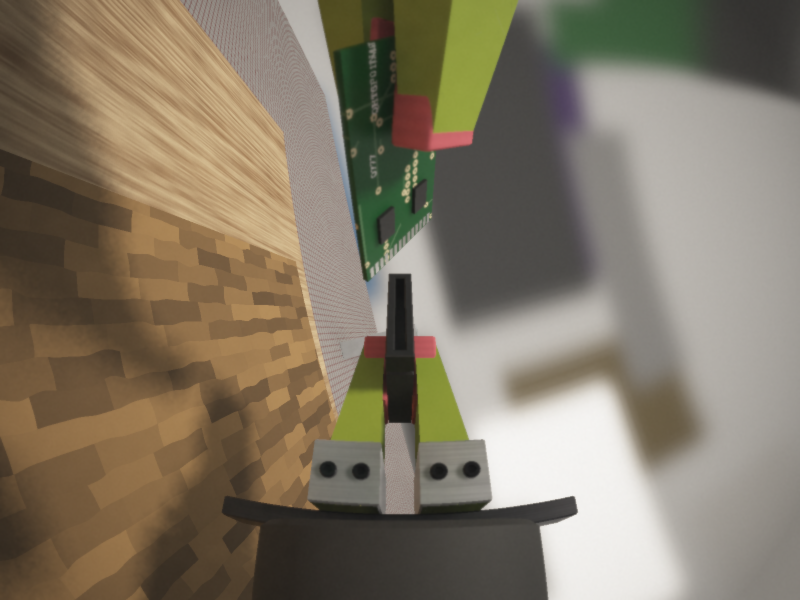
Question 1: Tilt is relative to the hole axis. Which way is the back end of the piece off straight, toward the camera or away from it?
Toward the camera, by 14°.
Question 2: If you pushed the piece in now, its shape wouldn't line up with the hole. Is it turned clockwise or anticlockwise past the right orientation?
It's turned clockwise past it.
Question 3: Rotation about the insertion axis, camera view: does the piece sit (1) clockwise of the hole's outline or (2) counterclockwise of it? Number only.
1
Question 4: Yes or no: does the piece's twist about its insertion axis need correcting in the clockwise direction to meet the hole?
No
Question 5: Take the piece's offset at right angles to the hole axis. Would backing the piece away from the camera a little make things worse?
Yes
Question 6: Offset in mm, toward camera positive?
-5.7 mm
